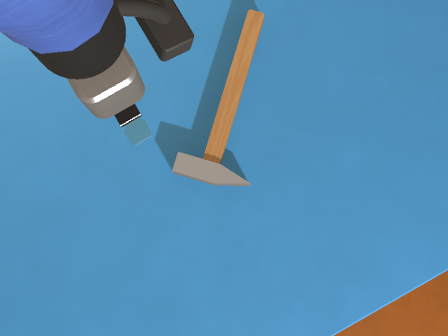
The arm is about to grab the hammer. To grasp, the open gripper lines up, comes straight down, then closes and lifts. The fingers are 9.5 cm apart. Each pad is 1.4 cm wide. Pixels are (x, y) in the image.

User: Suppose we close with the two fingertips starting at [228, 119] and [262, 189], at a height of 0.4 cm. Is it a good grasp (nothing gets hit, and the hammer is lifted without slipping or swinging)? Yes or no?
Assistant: No
